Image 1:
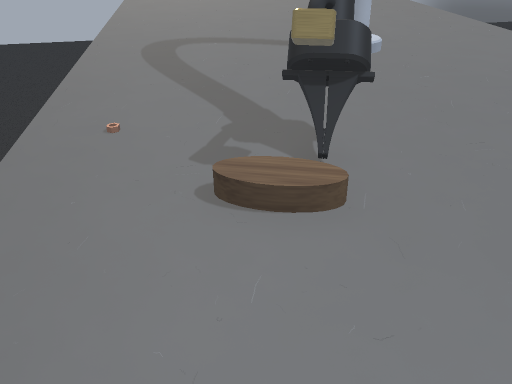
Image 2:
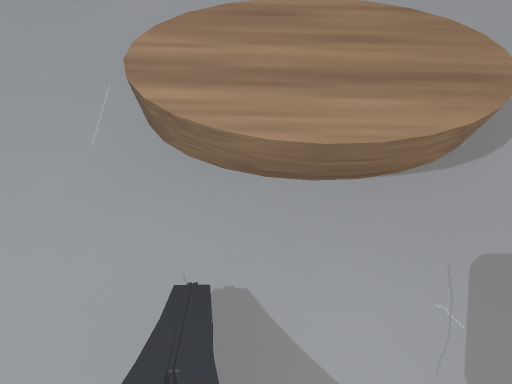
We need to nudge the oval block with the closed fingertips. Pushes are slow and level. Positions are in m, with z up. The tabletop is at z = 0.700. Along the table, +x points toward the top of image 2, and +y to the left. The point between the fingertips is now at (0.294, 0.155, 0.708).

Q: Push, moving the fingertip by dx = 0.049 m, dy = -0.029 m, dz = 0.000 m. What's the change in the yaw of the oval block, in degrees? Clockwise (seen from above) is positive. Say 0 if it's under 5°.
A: 0
